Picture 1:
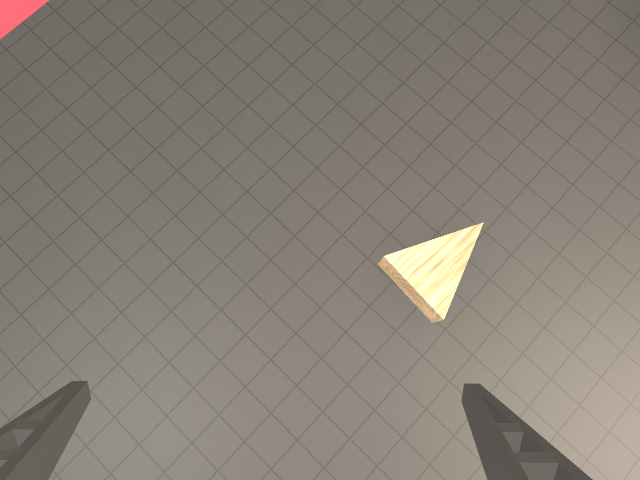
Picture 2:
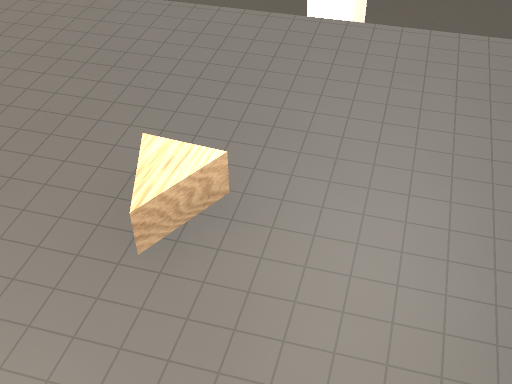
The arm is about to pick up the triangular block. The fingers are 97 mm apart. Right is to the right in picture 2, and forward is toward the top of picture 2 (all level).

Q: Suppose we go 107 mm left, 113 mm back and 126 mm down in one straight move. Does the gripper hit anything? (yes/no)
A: no
